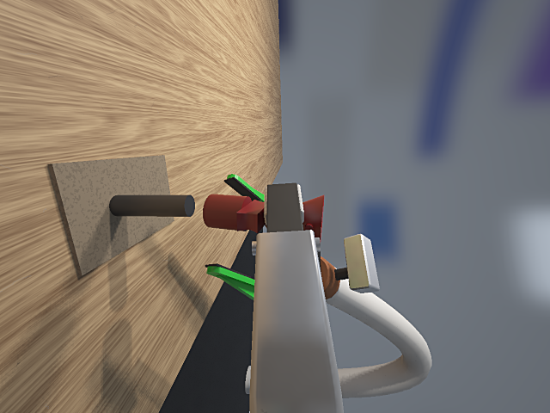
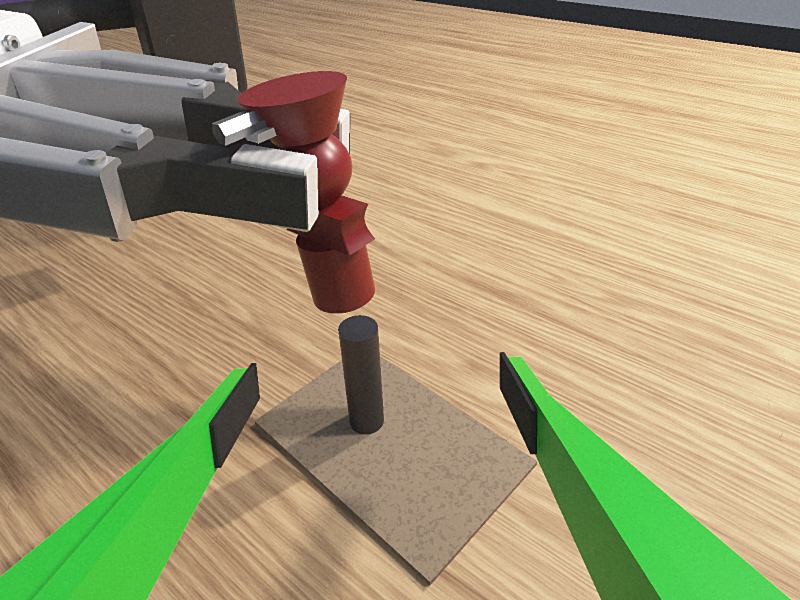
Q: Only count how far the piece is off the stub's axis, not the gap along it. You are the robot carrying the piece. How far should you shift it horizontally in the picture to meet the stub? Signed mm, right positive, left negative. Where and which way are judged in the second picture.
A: +3.3 mm
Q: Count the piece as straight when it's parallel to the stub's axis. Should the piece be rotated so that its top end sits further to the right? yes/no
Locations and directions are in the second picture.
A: yes
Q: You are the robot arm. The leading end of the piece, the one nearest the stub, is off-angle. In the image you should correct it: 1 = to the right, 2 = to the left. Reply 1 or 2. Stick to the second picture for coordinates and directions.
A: 2
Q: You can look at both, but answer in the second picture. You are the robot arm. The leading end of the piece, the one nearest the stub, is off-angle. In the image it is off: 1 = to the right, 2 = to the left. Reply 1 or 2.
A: 1
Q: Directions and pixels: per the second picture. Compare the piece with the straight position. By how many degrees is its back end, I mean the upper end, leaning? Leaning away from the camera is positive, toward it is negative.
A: +4°
